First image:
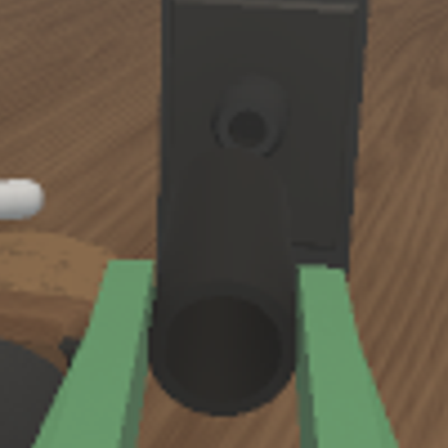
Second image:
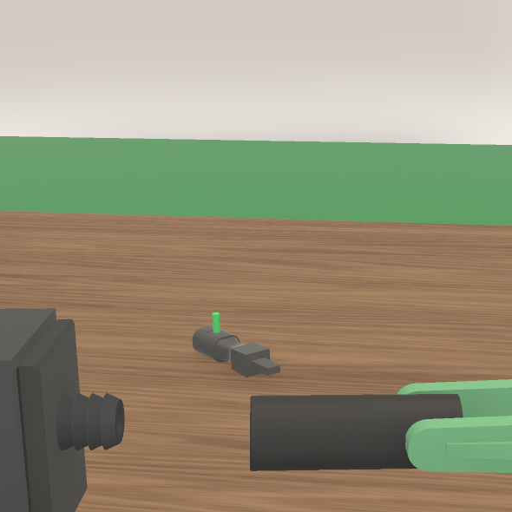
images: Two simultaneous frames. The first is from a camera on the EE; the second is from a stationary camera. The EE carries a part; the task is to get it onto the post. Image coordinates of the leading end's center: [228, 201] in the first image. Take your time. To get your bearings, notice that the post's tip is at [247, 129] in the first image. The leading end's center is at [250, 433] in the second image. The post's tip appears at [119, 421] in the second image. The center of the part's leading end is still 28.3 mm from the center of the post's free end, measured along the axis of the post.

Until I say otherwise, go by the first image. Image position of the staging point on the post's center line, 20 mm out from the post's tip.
[235, 164]
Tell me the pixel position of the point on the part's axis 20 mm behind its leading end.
[226, 257]
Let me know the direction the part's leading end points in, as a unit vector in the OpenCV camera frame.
[0.01, -0.39, 0.92]
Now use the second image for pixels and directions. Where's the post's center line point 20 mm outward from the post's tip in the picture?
[211, 420]
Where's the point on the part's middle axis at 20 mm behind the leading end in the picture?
[341, 432]
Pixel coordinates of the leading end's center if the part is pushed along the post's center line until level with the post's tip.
[120, 434]
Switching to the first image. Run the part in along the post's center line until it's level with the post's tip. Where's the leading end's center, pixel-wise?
[246, 147]
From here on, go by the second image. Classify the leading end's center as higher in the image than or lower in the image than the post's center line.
lower
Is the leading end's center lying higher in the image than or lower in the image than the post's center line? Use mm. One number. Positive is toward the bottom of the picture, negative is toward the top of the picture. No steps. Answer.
2.8
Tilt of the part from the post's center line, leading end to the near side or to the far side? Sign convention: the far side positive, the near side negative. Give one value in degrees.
-5
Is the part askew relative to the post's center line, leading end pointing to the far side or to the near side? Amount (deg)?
5 degrees to the near side
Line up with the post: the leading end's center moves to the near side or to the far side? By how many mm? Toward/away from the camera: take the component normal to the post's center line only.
1.1 mm to the near side
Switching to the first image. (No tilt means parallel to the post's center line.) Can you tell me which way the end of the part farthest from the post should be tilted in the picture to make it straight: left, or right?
Left
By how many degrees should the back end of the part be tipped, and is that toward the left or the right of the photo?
5°, toward the left.
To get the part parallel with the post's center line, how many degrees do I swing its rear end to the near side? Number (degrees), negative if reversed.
1
